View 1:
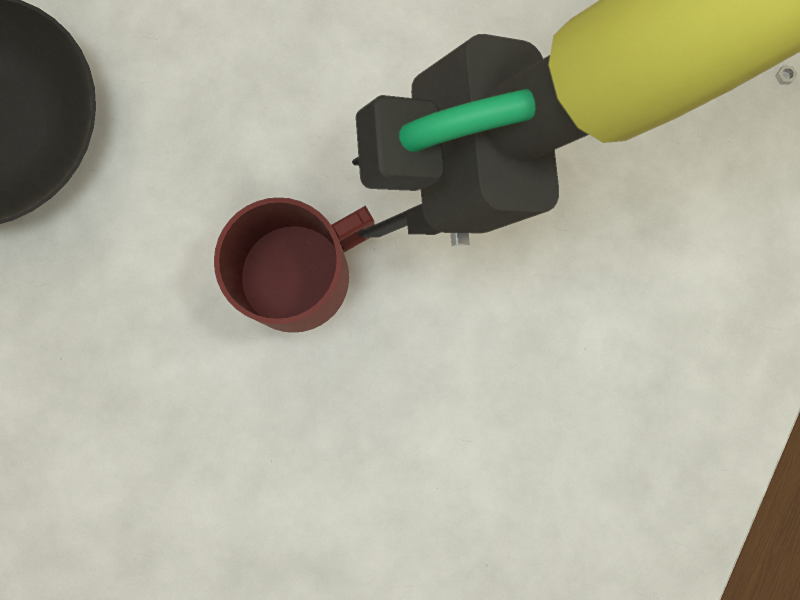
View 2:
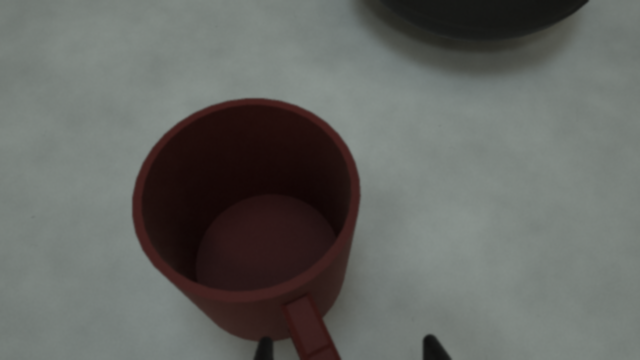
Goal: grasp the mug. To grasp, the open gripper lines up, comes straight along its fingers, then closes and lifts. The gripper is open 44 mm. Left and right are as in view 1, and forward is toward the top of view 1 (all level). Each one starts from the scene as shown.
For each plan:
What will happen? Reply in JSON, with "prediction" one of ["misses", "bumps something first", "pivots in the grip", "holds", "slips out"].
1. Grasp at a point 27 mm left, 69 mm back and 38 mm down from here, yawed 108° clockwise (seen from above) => {"prediction": "bumps something first"}
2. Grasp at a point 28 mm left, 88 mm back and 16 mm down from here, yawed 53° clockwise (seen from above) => {"prediction": "misses"}
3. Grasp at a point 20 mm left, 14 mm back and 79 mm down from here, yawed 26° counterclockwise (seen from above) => {"prediction": "holds"}
